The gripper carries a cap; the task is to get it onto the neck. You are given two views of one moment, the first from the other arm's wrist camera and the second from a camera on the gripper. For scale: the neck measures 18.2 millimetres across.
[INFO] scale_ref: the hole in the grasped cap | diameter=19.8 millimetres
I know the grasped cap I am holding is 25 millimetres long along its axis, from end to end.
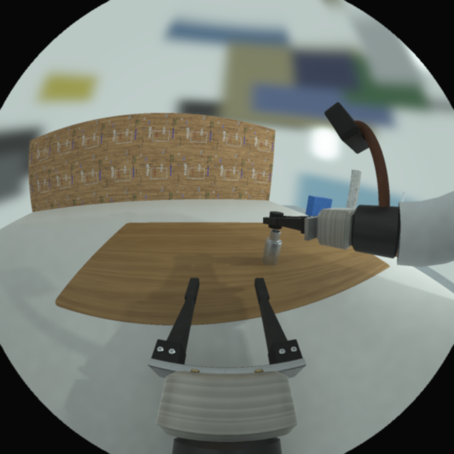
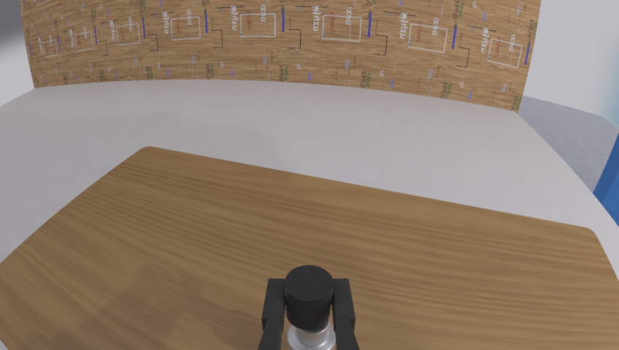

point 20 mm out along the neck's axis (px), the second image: (314, 299)
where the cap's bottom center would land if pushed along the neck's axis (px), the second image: (307, 319)
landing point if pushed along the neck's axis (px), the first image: (274, 231)
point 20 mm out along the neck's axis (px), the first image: (277, 219)
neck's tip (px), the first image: (275, 231)
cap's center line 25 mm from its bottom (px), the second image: (309, 282)
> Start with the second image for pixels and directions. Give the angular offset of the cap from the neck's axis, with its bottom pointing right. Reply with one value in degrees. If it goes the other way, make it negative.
0
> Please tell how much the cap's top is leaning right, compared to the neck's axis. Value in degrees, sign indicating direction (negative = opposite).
0
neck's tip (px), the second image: (312, 319)
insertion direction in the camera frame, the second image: [-0.03, 0.84, 0.54]
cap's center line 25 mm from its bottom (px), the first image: (276, 212)
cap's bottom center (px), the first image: (275, 227)
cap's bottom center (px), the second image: (307, 312)
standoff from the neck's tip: 6.7 mm
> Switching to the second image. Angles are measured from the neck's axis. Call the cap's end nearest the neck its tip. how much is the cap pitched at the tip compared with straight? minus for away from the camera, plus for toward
+3°
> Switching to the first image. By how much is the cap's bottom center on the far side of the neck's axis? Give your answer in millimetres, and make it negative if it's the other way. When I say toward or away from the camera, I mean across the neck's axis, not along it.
-1.8
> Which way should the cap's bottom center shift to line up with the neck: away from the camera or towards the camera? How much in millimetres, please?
away, 1.8 mm
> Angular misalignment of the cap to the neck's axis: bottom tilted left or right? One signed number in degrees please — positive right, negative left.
2
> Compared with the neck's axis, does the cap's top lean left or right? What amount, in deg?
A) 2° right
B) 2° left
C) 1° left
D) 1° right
B
